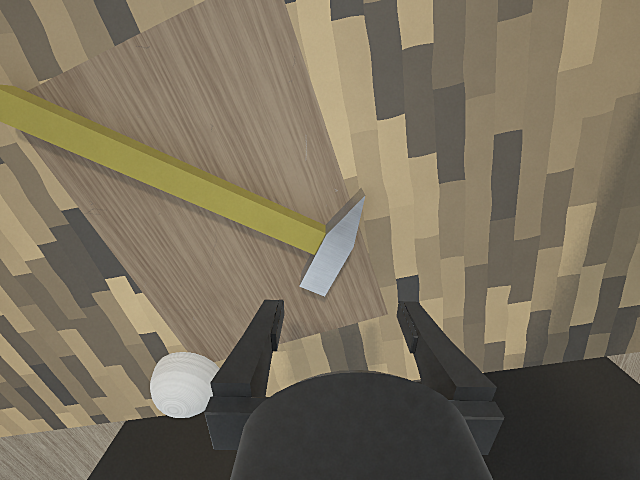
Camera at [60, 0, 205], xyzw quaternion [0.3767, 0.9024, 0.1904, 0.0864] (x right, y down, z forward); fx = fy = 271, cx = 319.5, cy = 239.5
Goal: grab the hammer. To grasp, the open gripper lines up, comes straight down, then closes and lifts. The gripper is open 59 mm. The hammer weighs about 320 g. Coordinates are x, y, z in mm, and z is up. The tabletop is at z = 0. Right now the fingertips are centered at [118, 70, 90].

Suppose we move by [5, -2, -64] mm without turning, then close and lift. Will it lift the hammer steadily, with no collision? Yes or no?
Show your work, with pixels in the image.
Open fingertips: [289, 254] and [369, 255]
Their height above the table: 26 mm
Way in: clear.
Between the pads: nothing. They close 4 mm short of it.
Answer: No

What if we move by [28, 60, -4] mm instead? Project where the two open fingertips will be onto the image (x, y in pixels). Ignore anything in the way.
[327, 382] and [421, 384]

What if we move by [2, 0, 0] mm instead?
[281, 309] and [393, 310]

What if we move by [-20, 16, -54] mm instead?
[330, 254] and [415, 255]

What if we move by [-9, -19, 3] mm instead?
[266, 278] and [389, 279]
